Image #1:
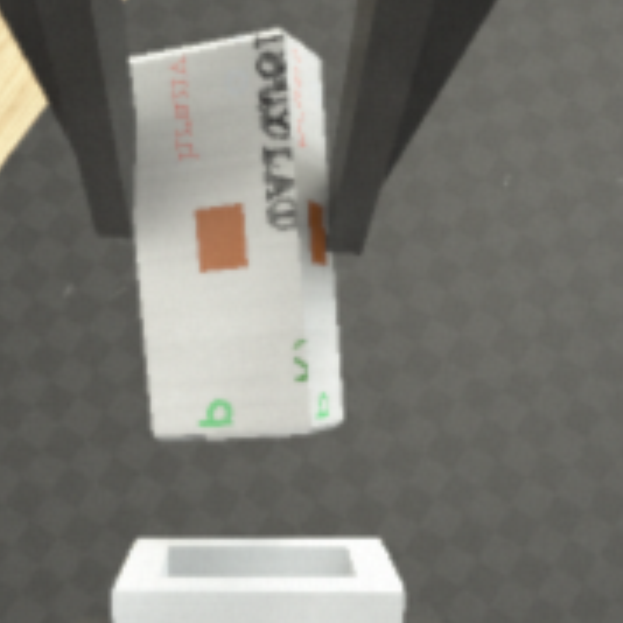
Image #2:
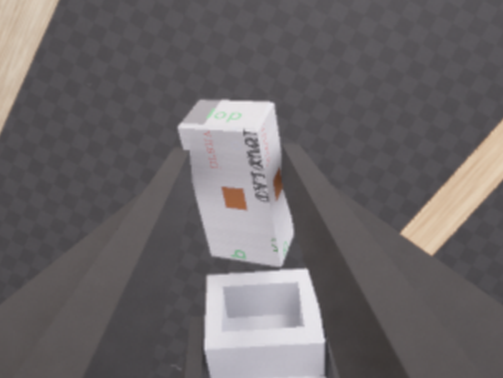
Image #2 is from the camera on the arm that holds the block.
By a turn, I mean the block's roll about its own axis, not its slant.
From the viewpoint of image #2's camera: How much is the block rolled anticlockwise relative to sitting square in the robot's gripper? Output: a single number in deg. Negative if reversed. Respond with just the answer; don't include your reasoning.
-21
